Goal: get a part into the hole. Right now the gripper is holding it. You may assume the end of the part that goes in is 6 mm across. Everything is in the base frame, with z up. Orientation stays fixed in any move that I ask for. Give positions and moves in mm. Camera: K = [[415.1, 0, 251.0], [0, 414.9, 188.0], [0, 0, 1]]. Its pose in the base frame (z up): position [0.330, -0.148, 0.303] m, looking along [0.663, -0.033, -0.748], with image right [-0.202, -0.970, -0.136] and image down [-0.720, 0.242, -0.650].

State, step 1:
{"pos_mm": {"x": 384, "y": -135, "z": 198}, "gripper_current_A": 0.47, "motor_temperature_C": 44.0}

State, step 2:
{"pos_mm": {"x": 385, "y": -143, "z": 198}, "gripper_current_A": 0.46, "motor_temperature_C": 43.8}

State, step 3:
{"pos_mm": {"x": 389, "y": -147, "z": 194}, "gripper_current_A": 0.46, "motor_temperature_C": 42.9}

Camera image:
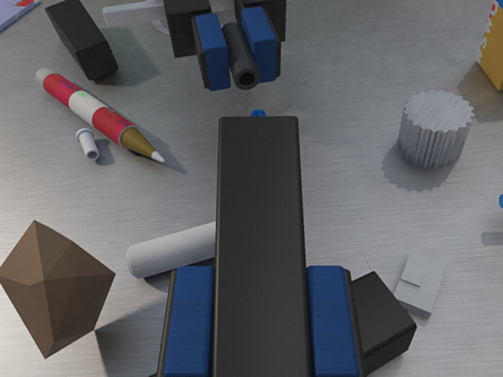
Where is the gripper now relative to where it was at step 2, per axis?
{"x": 4, "y": -4, "z": -4}
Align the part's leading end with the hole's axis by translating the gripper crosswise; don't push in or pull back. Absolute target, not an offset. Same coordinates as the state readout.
{"x": 389, "y": -147, "z": 196}
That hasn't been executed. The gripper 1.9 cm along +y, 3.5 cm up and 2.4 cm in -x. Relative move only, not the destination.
{"x": -24, "y": 19, "z": 35}
